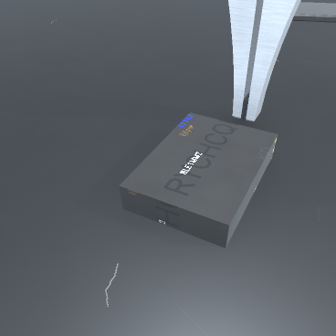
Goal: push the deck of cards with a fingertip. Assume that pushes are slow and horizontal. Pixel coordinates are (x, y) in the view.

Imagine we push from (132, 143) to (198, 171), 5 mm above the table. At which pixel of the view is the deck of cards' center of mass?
(204, 169)

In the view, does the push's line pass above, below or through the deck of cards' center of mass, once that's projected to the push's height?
Through it

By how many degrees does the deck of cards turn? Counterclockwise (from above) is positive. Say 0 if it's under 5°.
0
